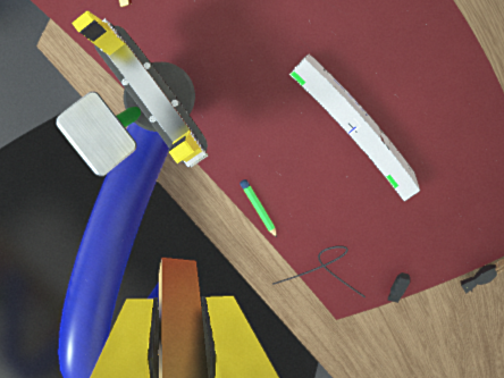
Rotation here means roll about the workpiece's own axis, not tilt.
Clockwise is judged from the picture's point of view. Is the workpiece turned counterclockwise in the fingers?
no

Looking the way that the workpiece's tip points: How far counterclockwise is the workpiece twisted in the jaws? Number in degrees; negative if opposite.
-11
